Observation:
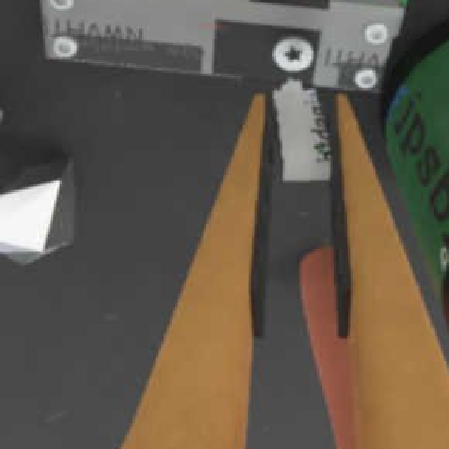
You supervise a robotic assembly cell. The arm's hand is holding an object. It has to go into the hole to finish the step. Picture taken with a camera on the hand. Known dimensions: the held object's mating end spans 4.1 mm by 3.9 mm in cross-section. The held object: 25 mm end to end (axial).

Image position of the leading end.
(291, 85)
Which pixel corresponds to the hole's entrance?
(293, 55)
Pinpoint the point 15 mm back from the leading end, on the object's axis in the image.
(300, 131)
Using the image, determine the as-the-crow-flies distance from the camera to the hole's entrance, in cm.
12.1 cm
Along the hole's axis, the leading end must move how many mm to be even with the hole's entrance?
7.4 mm
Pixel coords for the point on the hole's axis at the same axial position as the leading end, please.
(293, 75)
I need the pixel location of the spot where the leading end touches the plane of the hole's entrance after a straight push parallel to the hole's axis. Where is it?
(292, 64)
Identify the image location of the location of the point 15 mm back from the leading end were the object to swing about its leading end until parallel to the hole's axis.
(290, 136)
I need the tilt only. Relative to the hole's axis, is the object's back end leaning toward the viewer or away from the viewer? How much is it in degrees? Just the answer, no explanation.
4.7° toward
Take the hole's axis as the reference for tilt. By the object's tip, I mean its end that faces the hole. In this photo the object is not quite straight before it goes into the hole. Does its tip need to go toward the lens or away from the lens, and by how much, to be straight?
Toward the lens, 4.7°
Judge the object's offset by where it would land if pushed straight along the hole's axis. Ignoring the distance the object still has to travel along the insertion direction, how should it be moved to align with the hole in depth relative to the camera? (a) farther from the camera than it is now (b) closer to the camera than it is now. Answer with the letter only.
b
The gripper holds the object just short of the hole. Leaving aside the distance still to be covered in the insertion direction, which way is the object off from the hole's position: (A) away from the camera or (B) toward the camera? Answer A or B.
A
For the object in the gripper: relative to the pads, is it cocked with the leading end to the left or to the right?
left
